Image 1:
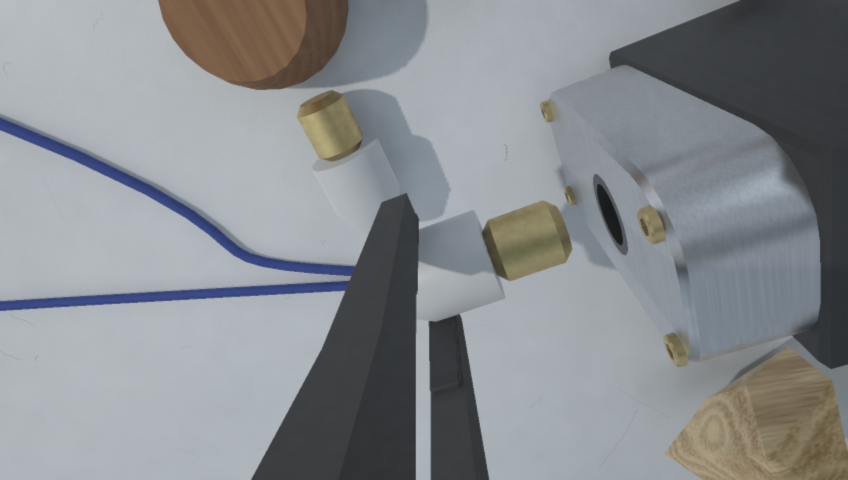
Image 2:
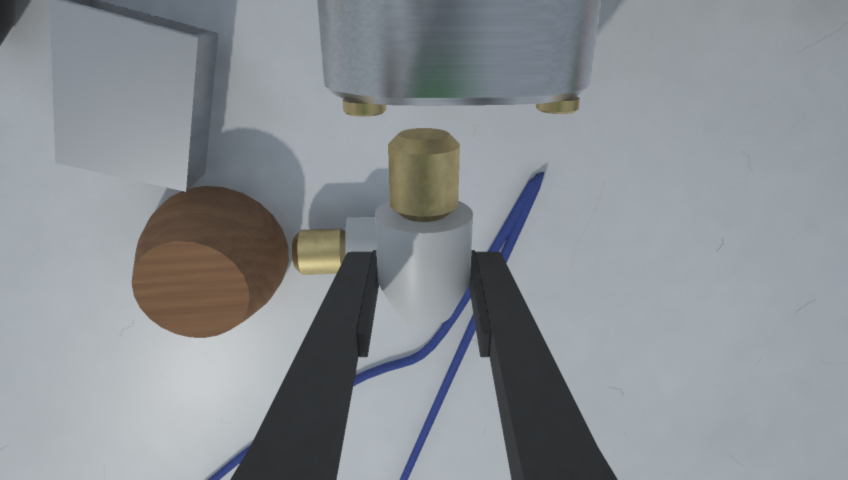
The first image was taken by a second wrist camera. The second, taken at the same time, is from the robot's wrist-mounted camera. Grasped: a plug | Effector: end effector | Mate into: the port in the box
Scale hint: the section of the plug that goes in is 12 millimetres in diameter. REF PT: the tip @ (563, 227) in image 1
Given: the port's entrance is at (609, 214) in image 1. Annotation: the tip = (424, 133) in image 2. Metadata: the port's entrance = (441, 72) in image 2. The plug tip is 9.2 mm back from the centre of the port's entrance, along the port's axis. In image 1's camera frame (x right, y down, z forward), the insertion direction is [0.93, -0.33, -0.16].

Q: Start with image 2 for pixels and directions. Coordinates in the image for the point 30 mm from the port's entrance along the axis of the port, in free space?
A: (438, 237)
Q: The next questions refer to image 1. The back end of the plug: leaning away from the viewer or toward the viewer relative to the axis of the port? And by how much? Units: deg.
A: 0°
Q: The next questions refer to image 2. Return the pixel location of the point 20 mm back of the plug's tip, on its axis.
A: (424, 243)
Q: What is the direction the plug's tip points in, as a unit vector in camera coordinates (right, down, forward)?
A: [0.00, -0.90, -0.43]
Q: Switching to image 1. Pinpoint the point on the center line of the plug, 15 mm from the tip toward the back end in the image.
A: (484, 255)
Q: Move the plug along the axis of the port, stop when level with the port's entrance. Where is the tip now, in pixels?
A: (614, 210)
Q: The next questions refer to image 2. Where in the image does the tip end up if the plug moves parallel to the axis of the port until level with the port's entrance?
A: (424, 75)
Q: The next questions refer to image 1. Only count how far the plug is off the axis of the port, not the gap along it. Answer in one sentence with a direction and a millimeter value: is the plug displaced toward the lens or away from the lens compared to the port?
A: It is displaced 5.2 mm toward the lens.
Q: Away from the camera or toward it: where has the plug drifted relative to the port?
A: Toward it
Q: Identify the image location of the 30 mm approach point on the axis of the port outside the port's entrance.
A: (458, 266)
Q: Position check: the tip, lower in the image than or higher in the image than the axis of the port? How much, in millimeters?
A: higher, 0.4 mm
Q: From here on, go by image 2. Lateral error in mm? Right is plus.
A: -2.8 mm
